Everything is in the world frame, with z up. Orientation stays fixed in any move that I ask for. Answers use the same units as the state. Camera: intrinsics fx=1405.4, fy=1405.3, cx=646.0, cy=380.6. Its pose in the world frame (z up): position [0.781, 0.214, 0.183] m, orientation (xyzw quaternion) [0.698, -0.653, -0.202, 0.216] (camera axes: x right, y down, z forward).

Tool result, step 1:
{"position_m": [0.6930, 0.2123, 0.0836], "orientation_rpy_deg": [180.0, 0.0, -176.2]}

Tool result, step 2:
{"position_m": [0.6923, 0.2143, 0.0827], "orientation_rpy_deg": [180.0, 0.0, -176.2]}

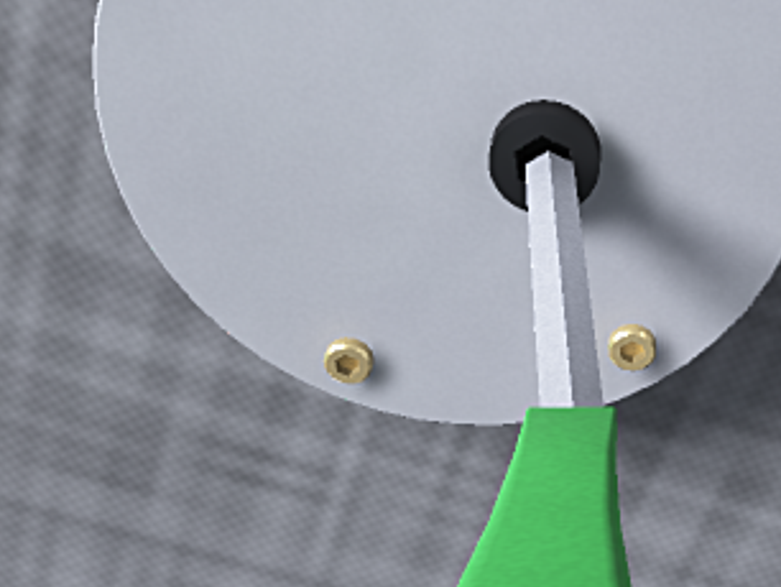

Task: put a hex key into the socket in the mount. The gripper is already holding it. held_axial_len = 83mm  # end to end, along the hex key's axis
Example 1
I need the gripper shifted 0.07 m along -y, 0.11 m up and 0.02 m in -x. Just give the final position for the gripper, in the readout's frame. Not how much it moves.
[0.6723, 0.1443, 0.1927]
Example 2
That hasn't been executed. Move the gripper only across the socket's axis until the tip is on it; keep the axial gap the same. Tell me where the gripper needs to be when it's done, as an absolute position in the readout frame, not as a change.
[0.6922, 0.2151, 0.0827]
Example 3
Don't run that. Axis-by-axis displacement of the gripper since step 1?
[-0.0007, 0.0020, -0.0009]
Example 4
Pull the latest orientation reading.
[180.0, 0.0, -176.2]
